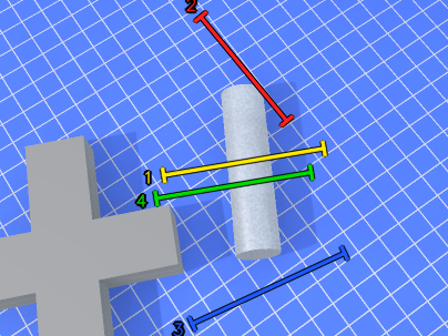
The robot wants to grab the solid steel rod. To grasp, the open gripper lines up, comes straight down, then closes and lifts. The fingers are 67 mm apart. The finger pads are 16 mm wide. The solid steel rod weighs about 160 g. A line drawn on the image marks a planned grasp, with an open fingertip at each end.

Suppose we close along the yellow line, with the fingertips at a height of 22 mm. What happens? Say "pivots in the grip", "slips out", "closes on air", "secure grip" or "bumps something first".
closes on air
